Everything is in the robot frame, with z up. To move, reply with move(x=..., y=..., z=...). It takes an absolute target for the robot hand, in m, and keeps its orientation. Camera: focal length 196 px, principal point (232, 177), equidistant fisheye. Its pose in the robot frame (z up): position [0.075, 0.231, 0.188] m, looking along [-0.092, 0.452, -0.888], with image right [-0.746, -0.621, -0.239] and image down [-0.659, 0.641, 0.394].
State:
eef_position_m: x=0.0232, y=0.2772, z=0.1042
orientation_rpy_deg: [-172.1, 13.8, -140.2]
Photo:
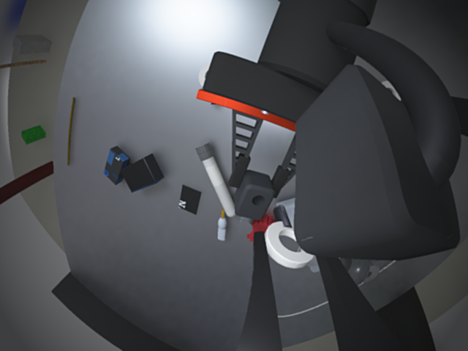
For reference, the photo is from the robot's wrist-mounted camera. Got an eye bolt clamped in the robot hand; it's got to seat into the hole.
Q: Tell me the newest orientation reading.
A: [-172.1, 13.8, -140.2]
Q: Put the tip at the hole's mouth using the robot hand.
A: move(x=0.0323, y=0.2890, z=0.0905)
